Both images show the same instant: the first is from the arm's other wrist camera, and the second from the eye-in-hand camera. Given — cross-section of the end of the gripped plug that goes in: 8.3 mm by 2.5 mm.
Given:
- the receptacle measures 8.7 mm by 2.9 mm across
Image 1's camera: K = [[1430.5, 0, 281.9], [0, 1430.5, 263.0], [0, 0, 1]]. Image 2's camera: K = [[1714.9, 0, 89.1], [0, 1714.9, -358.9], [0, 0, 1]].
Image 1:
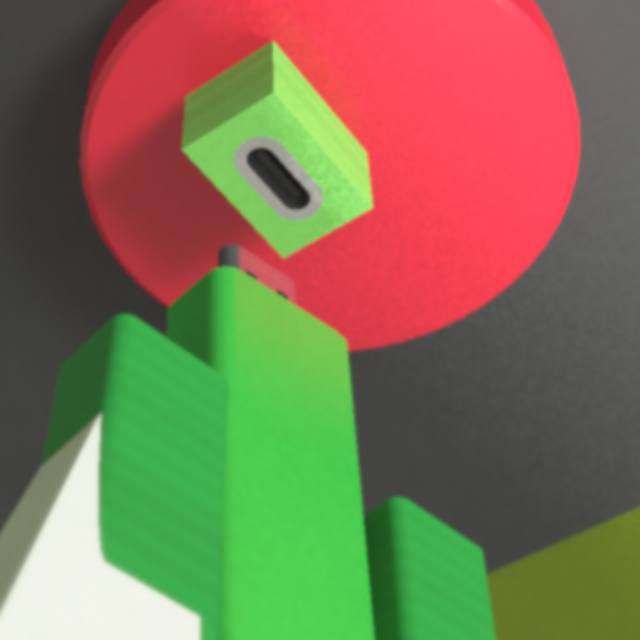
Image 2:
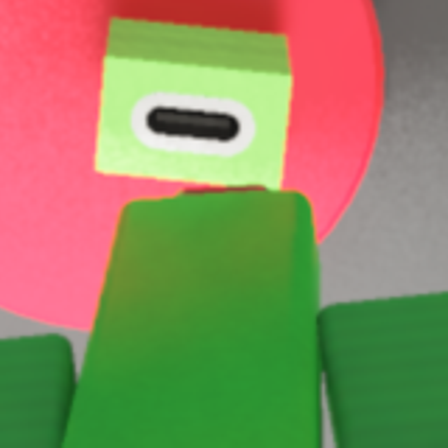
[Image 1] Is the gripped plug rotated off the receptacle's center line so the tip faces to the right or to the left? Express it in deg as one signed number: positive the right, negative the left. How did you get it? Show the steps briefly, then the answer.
Tip at (256, 268)
30 mm back along its center line: (265, 546)
If it were straight, that would be at (256, 530)
The difference has a component of 8.3 px to the right
At about 13.69 px/mm, that's 8.3 / 13.69 = 0.6 mm
Its tail end leans asin(0.6 / 30) = 1° that way, so its tip points to the left
So: -1

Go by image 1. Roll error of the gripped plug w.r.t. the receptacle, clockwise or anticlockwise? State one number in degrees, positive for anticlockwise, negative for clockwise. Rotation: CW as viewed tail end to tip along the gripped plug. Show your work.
Across its tip, its midline runs from (221, 246) to (290, 290)
Matched to the receptacle, that would run from (228, 241) to (283, 295)
So it's rolled about 12° anticlockwise
So: +12

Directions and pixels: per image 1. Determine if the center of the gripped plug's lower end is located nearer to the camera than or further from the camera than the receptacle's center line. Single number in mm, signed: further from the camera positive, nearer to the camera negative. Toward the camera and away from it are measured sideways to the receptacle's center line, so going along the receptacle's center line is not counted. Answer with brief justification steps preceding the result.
Image 1: tip at (256, 268), receptacle at (278, 179)
Image 2: tip at (222, 199), receptacle at (192, 123)
Let g be the gap along the axis, d the offset away from image 1's camera, and s the offset to the right in image 1
s ≈ -2.2 mm
In image 1 it looks 7.9 mm out along the axis: 0.58 g + 0.81 d + 0.01 s = 7.9
In image 2 it looks 5.8 mm out along the axis: 0.41 g - 0.59 d + 0.69 s = 5.8
Solving: g = 15.7 mm, d = -1.5 mm
So: -1.5

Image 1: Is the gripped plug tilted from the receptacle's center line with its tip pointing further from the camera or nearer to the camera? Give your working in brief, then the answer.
Tip at (256, 268)
30 mm back along its center line: (265, 546)
If it were straight, that would be at (256, 530)
The difference has a component of 16.8 px further from the camera
At about 8.96 px/mm, that's 16.8 / 8.96 = 1.9 mm
Its tail end leans asin(1.9 / 30) = 4° that way, so its tip points nearer to the camera
So: nearer

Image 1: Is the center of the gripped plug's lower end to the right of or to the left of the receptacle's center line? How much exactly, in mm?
left, 2.2 mm

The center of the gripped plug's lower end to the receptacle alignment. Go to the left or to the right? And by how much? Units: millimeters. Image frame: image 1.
right, 2.2 mm
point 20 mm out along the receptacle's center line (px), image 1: (281, 313)
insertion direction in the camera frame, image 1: [-0.01, -0.63, 0.78]
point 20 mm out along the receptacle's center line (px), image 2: (191, 232)
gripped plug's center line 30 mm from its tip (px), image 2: (200, 408)
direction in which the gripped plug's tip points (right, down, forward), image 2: [0.12, -0.13, 0.98]
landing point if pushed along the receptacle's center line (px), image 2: (220, 117)
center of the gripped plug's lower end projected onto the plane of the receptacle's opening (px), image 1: (256, 167)

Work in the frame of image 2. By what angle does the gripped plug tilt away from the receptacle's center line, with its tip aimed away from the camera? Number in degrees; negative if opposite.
+1

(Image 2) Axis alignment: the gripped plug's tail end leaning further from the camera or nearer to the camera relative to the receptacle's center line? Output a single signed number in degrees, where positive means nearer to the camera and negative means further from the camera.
+1

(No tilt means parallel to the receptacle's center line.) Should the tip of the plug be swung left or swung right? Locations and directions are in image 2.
It should be swung left.
